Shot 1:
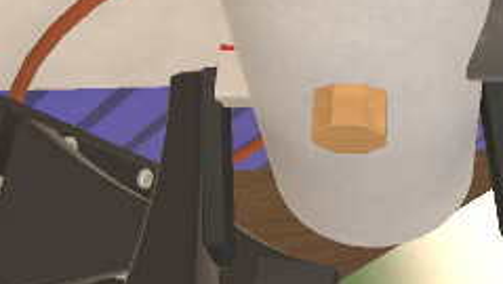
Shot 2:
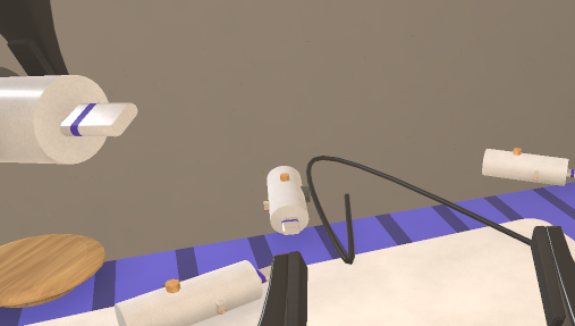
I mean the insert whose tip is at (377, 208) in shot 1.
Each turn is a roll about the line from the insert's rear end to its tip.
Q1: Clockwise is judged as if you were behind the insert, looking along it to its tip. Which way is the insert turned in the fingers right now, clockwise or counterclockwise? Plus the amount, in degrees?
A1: 7.6° clockwise
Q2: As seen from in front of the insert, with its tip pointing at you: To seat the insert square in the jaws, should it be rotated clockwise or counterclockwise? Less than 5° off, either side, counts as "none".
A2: clockwise
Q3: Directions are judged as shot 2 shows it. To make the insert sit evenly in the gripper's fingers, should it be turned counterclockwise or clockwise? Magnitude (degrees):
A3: 7.6° clockwise
